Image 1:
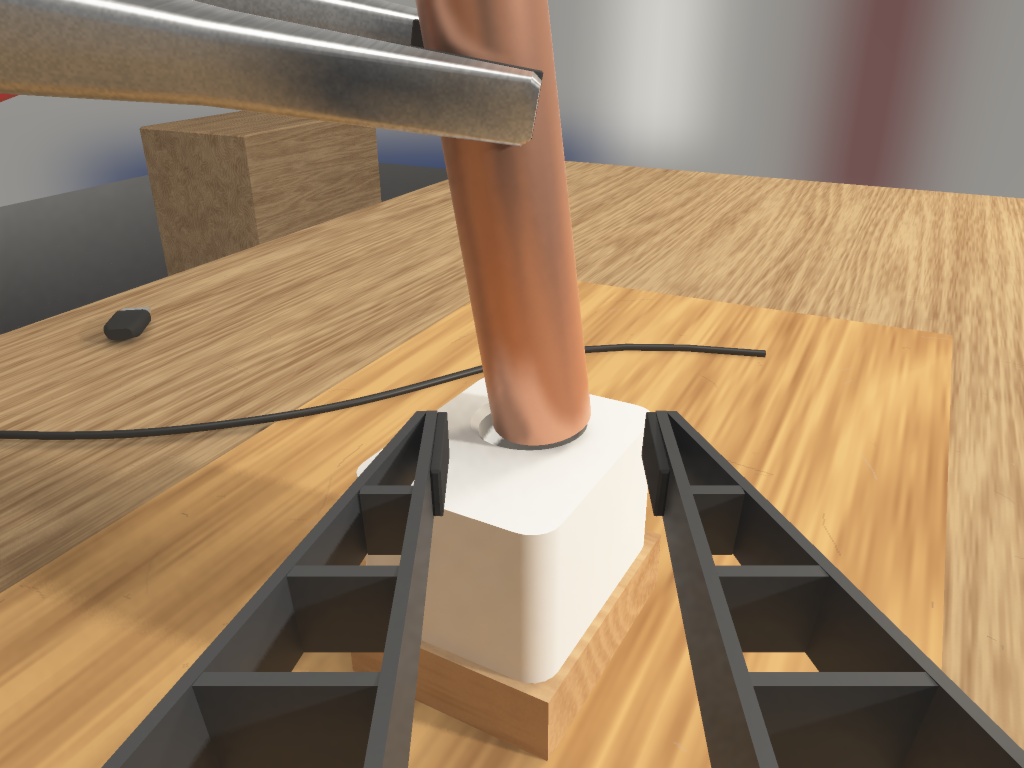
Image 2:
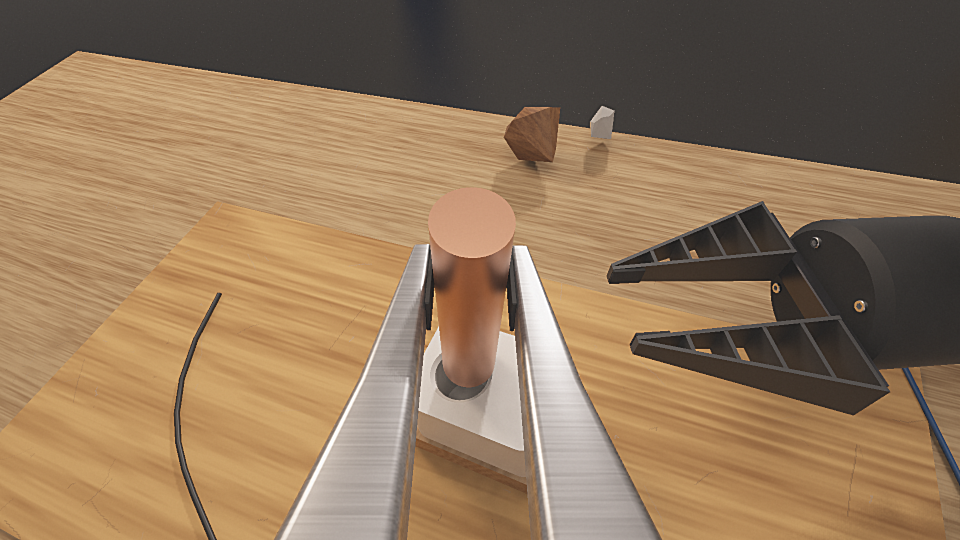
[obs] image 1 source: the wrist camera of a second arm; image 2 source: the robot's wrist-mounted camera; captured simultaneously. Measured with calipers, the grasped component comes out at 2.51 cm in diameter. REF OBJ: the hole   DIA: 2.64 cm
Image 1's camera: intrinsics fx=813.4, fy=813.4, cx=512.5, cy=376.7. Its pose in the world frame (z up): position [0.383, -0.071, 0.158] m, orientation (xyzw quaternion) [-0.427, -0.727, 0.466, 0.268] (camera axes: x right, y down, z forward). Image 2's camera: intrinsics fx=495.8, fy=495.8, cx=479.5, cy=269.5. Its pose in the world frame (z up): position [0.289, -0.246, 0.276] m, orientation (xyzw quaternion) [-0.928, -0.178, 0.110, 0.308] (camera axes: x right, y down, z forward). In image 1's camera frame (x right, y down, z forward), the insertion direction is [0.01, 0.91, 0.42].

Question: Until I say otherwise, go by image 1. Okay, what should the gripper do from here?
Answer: Swing the grasped component's top 7 degrees right and 6 degrees away from the camera, pivoting on its tip. Move the grasped component 3.2 mm left and 4.3 mm away from the camera. Then slide it straight in.
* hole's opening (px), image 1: (529, 420)
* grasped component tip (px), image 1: (541, 415)
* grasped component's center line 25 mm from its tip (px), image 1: (529, 329)
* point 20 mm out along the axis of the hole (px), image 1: (529, 350)
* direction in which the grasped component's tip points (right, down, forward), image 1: [0.14, 0.85, 0.51]
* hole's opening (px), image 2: (461, 372)
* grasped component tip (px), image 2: (468, 361)
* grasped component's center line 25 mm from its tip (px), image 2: (469, 341)
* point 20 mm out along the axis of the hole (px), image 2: (455, 352)
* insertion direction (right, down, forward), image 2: [0.09, 0.61, 0.79]
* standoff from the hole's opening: 3.8 mm
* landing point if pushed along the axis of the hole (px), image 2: (469, 365)
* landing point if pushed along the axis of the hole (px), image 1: (541, 429)

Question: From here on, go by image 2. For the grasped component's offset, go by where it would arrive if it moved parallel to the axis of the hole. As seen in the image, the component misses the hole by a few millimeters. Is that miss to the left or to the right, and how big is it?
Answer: To the right, 4.8 mm

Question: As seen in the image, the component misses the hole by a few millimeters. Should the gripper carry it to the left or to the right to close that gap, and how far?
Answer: To the left, 4.8 mm
